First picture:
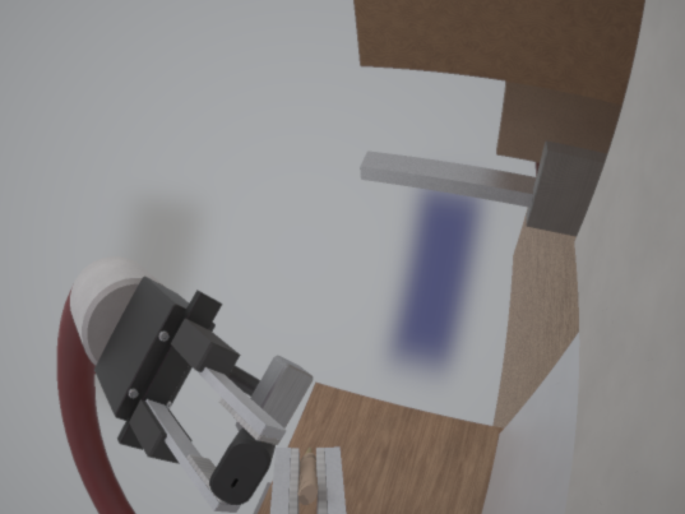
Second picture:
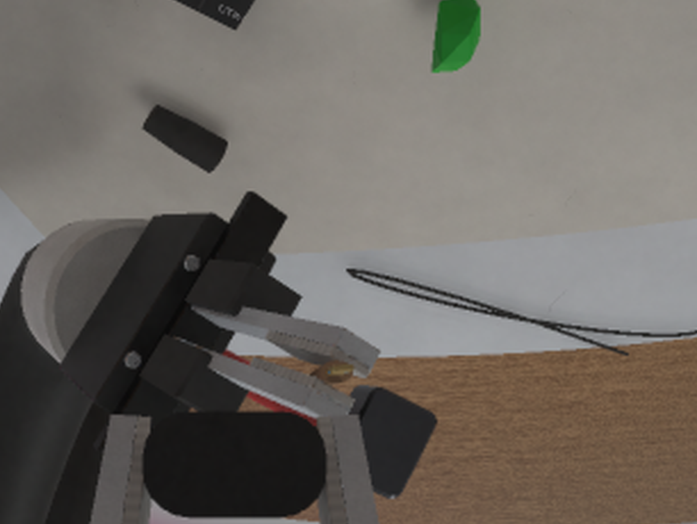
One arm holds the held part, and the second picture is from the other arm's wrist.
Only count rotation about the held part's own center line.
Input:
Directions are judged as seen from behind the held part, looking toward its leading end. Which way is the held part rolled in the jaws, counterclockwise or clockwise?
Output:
clockwise
